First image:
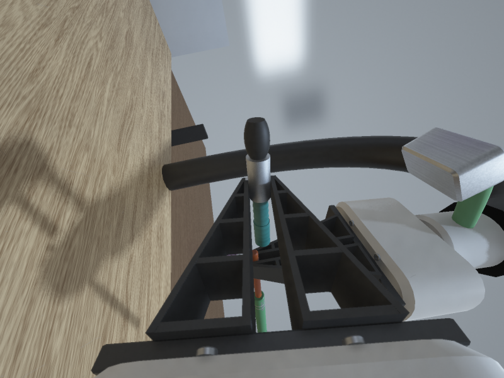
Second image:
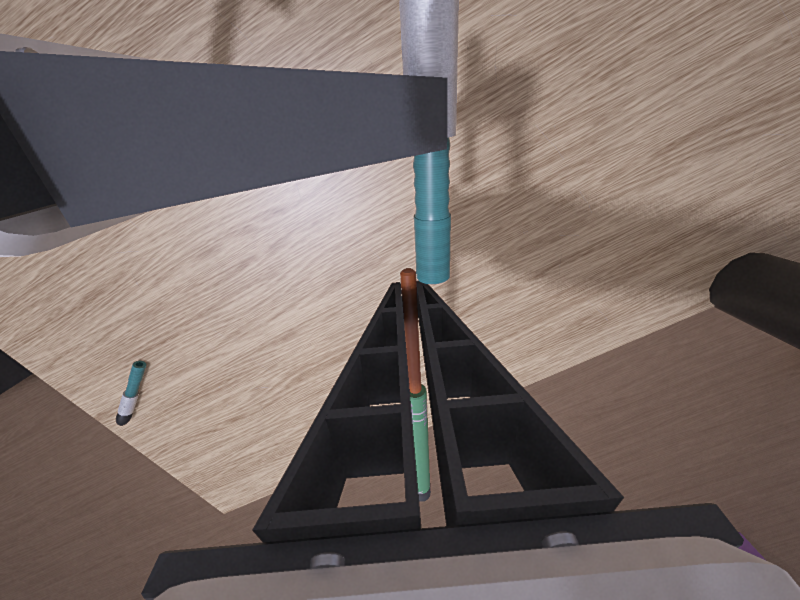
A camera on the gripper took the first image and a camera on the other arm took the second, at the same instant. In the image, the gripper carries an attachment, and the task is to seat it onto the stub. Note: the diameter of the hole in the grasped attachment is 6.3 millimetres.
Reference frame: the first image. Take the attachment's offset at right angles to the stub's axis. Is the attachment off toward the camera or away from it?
away
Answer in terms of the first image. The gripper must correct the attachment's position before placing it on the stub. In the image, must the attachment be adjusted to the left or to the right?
To the left
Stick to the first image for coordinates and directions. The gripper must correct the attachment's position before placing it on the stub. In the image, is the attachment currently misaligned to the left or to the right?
To the right
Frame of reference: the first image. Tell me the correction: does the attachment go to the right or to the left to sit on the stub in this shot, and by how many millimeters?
To the left, 7 millimeters
